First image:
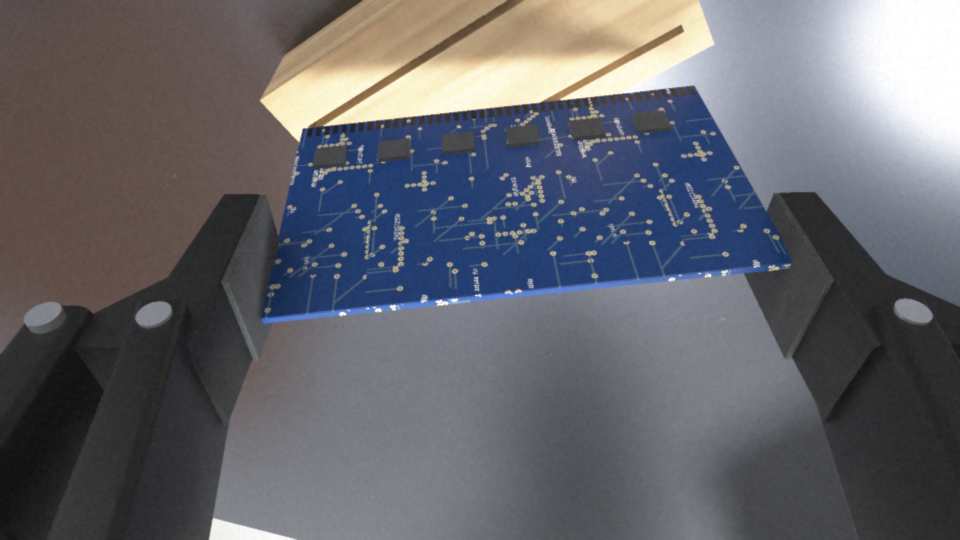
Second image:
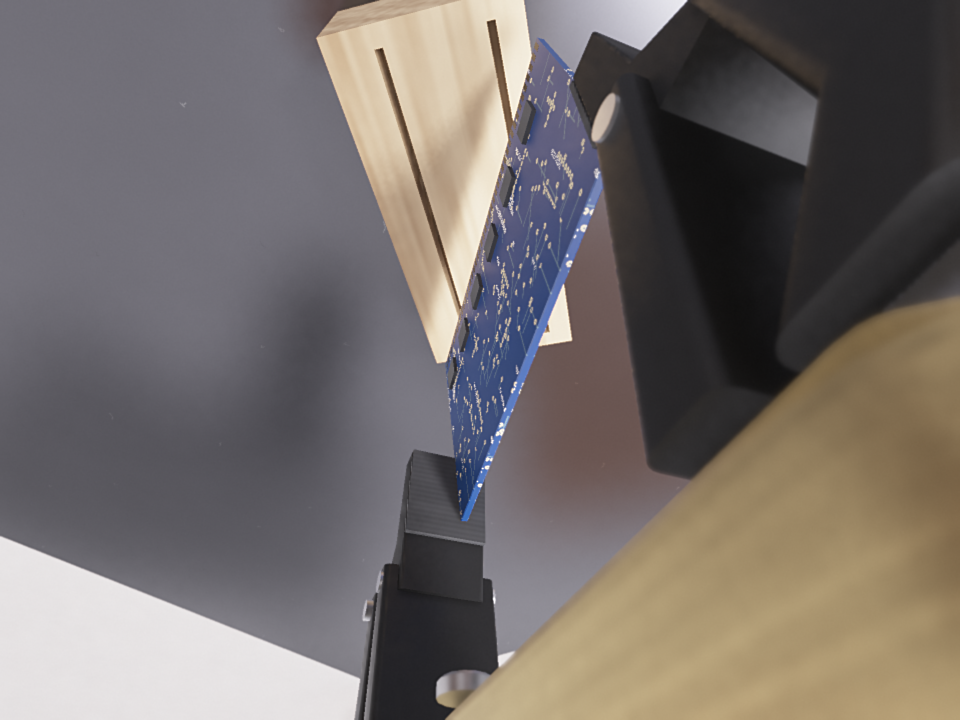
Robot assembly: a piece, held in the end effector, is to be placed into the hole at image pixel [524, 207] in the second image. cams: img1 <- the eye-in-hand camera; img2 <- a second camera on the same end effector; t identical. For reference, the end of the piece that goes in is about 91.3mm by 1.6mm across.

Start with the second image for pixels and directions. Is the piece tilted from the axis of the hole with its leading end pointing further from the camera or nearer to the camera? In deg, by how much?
1° further
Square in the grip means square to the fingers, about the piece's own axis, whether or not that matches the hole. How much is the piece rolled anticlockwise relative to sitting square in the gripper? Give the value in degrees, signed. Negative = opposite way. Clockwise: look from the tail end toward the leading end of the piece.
+5
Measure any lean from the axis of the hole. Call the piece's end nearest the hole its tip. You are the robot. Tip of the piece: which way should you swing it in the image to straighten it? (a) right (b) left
a
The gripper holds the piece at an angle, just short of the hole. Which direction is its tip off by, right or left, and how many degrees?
Left, 6 degrees
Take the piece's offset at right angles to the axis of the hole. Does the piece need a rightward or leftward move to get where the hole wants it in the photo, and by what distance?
Rightward, 11.1 mm
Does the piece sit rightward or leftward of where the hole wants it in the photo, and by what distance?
Leftward, 11.1 mm
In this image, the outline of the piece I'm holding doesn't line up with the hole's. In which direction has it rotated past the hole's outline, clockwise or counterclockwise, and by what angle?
Clockwise, 27°.
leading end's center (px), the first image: [497, 109]
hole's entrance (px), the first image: [511, 121]
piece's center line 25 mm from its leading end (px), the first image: [508, 178]
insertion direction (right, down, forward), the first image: [-0.01, -0.68, 0.73]
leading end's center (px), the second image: [484, 233]
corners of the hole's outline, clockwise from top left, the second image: [487, 30], [497, 28], [549, 328], [542, 329]
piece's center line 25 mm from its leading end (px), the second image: [498, 286]
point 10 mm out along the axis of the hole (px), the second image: [527, 225]
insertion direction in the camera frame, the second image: [-0.01, -0.68, 0.73]
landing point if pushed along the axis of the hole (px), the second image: [484, 209]
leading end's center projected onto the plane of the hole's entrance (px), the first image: [496, 84]
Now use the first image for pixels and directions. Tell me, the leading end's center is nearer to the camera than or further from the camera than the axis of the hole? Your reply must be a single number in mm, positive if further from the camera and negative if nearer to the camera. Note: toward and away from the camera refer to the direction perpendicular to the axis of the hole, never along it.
-10.6
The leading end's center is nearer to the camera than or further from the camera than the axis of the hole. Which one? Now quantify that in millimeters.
10.6 mm nearer
